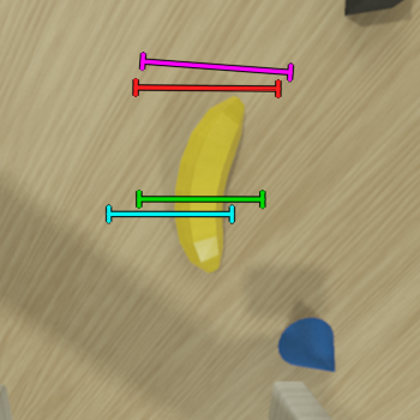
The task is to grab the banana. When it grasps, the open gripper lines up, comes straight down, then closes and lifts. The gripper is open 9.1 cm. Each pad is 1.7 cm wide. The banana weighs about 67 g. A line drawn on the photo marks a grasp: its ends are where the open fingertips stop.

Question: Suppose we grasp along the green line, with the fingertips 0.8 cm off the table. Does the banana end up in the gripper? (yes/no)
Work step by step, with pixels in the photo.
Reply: Open fingertips: (139, 199) and (262, 199)
Way in: clear.
The fingers overlap it by 2.2 cm from their tips.
Width at the pads: 3.4 cm
Once gripped, the pads press on it head-on.
Weight: about 67 g
Center of mass: (205, 192), 0.5 cm horizontally from the middle of where it's gripped
The pads can hold that.
Answer: yes
